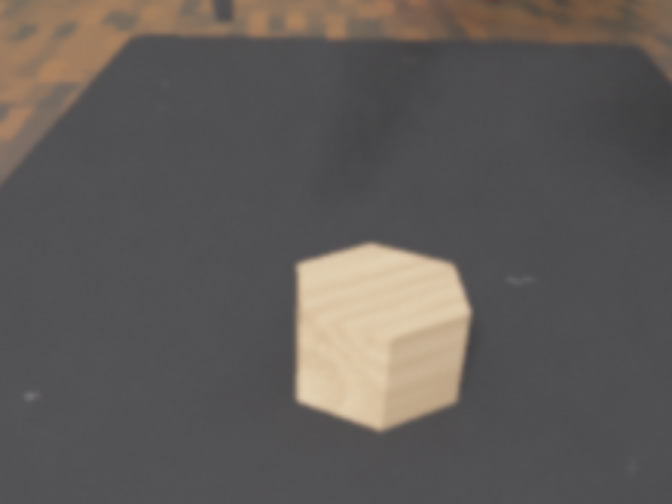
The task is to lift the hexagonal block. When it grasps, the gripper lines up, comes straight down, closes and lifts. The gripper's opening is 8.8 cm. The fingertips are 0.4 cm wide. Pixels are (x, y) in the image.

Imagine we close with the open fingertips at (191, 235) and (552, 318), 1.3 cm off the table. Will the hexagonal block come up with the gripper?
No.
